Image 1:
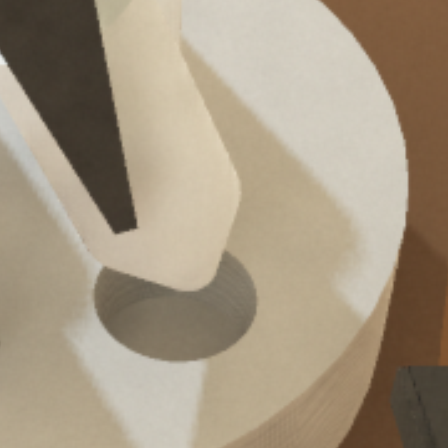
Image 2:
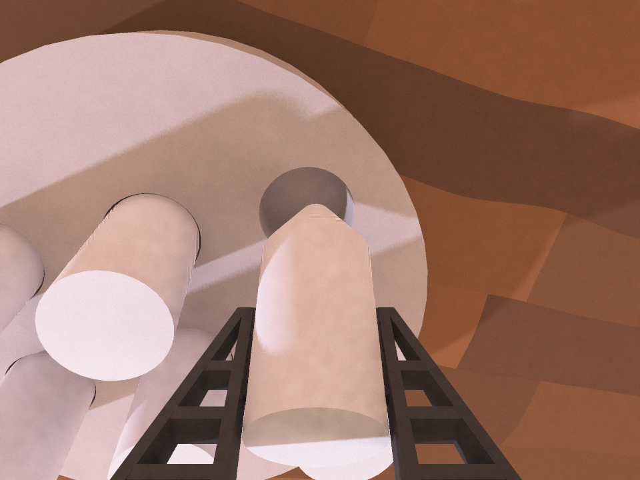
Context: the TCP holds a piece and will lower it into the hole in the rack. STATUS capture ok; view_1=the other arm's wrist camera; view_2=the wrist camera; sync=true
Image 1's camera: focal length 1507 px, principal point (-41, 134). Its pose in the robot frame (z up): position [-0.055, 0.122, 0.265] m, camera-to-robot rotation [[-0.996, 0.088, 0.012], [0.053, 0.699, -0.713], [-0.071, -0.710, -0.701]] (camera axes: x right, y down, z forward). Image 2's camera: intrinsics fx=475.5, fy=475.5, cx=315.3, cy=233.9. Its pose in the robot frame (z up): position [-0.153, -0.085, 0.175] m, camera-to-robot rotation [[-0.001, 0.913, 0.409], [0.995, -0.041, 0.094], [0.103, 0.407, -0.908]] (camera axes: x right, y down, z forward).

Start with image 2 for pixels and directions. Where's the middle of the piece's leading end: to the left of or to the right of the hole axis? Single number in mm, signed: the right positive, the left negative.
2.7
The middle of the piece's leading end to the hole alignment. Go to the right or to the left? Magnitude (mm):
2.7 mm left
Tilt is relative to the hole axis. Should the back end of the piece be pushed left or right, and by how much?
Right, 10°
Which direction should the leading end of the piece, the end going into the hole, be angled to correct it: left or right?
left
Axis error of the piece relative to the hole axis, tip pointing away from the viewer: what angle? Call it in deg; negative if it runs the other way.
-19
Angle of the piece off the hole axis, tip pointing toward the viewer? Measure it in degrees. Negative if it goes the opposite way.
19
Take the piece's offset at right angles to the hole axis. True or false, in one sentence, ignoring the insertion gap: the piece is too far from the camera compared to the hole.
False, it is not too far from the camera.
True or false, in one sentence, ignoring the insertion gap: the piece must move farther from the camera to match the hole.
True, it must move farther from the camera.
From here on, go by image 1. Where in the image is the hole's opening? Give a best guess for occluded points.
(174, 296)
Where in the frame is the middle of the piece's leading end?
(193, 272)
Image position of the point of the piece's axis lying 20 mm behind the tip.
(158, 205)
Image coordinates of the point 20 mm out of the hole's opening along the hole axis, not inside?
(177, 231)
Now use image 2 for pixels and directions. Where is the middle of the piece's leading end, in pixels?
(315, 214)
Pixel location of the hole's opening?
(307, 213)
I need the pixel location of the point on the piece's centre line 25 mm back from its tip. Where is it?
(315, 273)
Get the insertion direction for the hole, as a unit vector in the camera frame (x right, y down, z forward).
[-0.10, -0.41, 0.91]
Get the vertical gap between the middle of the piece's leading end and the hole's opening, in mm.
9.3
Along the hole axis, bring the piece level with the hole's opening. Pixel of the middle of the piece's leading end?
(313, 204)
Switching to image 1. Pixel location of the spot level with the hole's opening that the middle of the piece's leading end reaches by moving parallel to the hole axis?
(191, 302)
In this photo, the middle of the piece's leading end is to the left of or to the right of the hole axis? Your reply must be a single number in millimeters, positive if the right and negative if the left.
3.5
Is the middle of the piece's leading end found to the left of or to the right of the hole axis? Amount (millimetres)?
3.5 mm right
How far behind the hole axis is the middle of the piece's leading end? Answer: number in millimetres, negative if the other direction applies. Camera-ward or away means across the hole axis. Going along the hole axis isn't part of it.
-1.4
